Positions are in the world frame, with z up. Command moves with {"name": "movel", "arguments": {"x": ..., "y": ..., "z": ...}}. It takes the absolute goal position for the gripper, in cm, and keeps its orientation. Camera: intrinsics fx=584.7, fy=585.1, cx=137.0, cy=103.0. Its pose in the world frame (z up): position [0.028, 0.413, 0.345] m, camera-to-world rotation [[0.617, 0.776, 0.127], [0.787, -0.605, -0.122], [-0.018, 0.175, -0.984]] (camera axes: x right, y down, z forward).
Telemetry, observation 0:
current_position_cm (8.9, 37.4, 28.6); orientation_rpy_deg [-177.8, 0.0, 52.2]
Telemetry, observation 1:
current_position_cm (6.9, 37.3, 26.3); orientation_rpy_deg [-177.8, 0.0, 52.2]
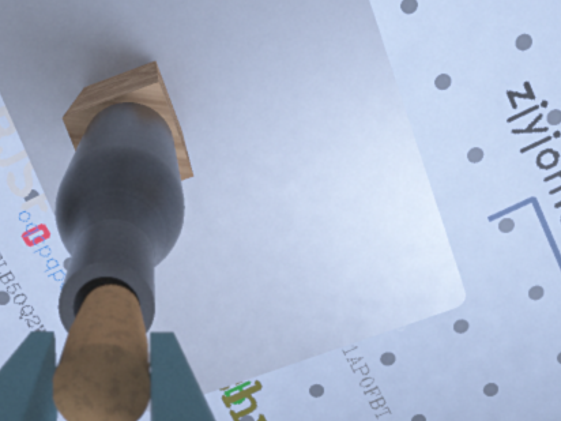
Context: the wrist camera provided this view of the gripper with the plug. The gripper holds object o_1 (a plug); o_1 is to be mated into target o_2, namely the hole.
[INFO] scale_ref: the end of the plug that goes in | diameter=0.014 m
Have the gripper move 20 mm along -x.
{"name": "movel", "arguments": {"x": 4.9, "y": 37.3, "z": 26.3}}
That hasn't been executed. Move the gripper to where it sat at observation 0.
{"name": "movel", "arguments": {"x": 8.9, "y": 37.4, "z": 28.6}}
